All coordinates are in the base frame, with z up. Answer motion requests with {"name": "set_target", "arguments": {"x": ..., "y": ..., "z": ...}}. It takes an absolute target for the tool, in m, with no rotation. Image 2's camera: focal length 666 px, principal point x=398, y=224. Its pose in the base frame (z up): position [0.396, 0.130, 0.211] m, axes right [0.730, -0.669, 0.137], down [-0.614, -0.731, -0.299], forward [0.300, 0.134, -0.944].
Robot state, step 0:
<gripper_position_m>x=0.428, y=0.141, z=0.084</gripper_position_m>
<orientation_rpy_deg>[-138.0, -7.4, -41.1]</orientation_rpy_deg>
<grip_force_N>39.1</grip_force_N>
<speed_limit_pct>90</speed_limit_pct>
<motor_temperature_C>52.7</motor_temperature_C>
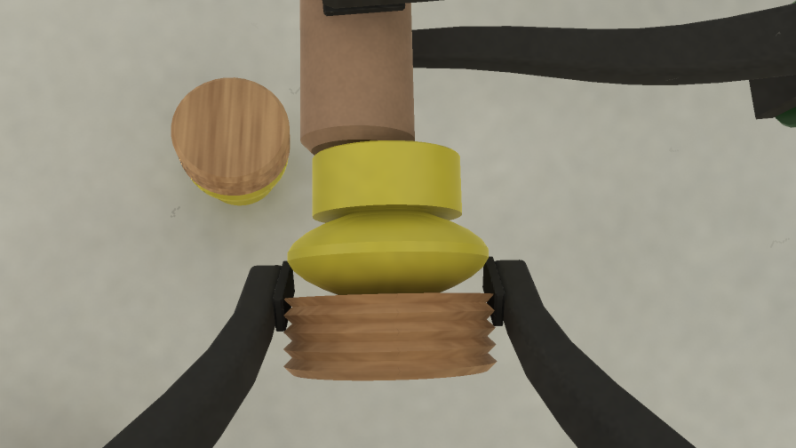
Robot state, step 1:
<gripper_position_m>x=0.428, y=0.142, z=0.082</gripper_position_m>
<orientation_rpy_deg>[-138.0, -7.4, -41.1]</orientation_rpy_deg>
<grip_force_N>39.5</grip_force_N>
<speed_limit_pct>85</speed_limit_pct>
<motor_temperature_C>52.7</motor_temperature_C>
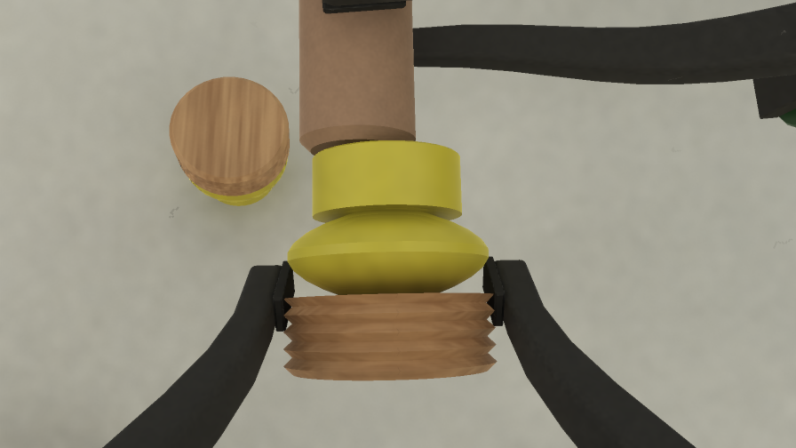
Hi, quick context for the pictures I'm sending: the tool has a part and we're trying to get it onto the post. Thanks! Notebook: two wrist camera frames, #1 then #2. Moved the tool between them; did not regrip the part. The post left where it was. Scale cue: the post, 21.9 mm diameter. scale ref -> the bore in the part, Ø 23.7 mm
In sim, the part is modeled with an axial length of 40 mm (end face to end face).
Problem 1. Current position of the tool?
x=0.428, y=0.142, z=0.082

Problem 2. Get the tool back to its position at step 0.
{"name": "set_target", "arguments": {"x": 0.428, "y": 0.141, "z": 0.084}}
